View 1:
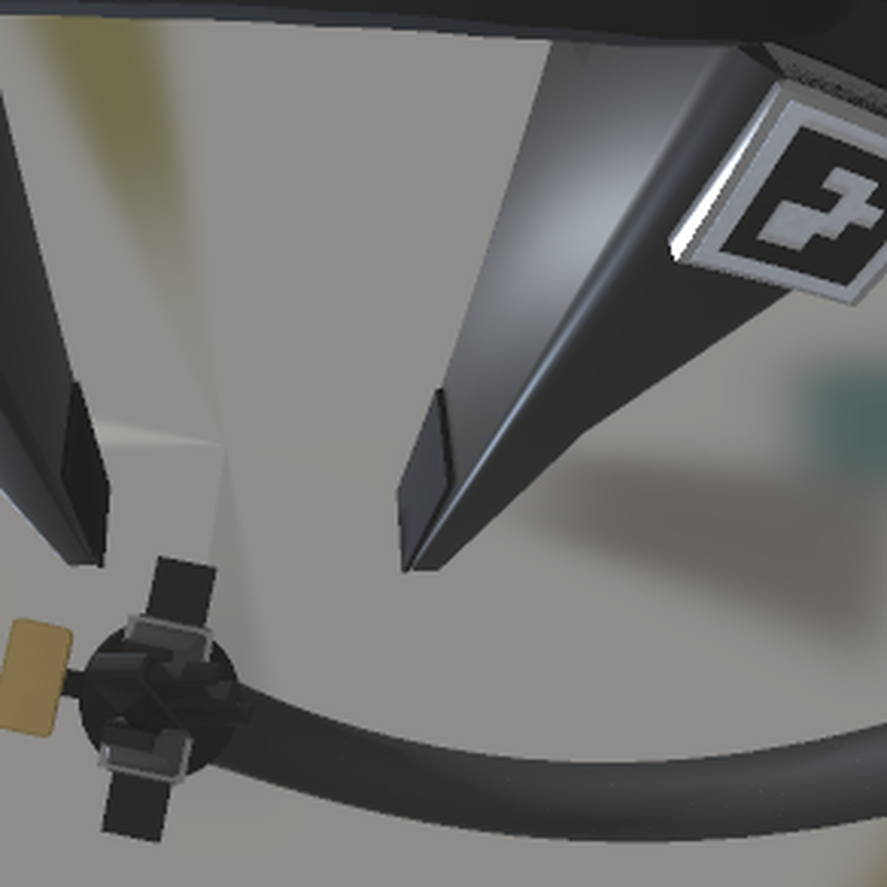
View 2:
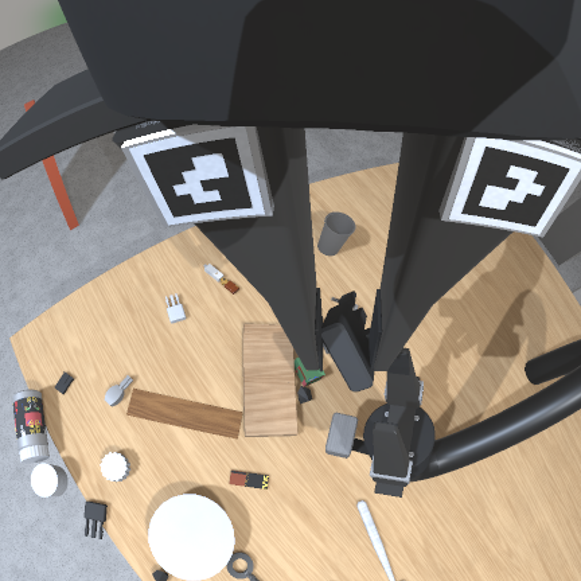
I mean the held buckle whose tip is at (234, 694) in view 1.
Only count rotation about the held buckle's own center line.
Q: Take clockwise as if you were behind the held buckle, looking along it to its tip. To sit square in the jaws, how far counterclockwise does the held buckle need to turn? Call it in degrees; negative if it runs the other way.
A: -27.4
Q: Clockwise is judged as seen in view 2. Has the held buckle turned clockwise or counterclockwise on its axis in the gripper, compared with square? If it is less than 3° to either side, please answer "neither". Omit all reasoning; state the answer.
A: Counterclockwise
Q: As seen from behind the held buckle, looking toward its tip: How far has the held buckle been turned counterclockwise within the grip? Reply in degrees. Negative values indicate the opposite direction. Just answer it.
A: 27.4
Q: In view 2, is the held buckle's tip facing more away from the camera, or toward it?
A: Away
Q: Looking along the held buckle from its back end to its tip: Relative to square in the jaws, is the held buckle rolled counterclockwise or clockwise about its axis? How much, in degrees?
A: Counterclockwise, 27.4°
